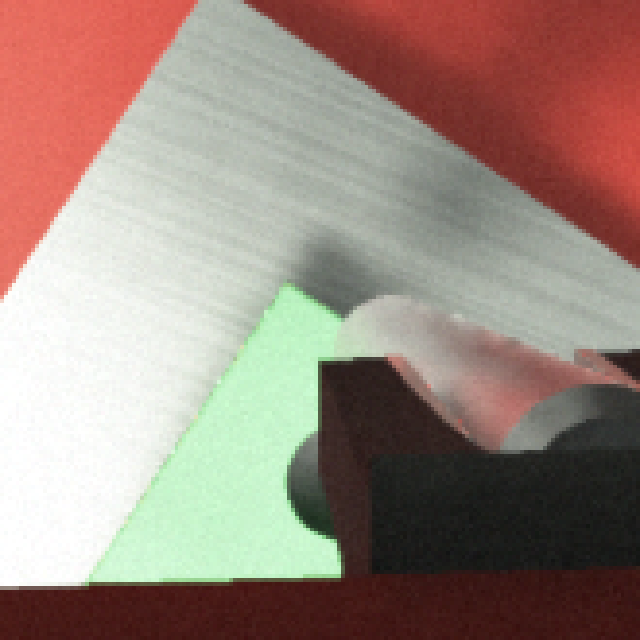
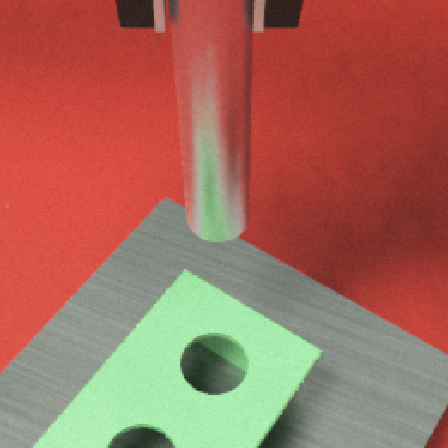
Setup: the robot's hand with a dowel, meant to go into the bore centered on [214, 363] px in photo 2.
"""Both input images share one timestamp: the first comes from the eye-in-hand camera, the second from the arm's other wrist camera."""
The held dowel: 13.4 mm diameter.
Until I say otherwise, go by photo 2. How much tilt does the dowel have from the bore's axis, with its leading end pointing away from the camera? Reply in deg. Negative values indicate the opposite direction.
1

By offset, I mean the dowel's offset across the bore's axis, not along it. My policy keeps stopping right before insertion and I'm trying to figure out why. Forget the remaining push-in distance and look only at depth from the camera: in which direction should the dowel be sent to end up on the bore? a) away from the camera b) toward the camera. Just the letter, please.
b

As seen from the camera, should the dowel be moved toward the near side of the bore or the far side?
near

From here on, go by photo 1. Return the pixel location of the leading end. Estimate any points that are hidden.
[390, 354]

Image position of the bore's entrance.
[346, 482]

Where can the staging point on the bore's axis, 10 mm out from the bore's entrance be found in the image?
[358, 493]

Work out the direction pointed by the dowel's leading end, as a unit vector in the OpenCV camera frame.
[0.03, -0.14, 0.99]

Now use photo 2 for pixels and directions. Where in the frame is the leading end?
[218, 221]

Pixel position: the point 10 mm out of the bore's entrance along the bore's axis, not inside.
[214, 341]

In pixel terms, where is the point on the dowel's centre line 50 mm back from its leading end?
[212, 47]

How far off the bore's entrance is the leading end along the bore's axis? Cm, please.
2.9 cm

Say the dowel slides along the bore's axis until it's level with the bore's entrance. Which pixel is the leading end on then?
[217, 293]

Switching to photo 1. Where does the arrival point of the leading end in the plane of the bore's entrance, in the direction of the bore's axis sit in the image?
[350, 338]
